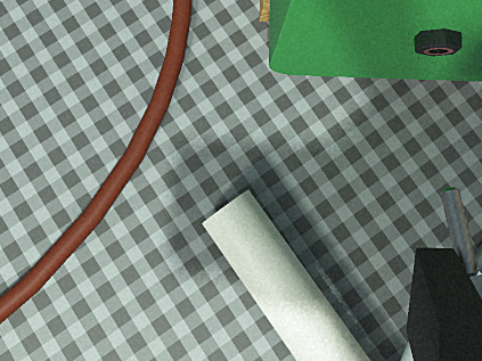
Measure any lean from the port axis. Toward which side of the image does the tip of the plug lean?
Left
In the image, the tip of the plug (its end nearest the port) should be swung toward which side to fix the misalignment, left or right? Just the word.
right
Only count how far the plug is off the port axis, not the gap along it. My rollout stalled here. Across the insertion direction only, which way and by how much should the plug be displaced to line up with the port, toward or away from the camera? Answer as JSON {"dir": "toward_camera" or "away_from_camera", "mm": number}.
{"dir": "toward_camera", "mm": 2}
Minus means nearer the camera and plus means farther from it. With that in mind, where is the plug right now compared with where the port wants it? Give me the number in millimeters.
+2 mm
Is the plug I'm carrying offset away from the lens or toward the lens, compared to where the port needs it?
It's offset away from the lens.
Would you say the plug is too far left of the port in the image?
No
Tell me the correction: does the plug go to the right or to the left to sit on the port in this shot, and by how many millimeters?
To the left, 1 millimeter
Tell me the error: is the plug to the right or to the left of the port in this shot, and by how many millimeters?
To the right, 1 millimeter
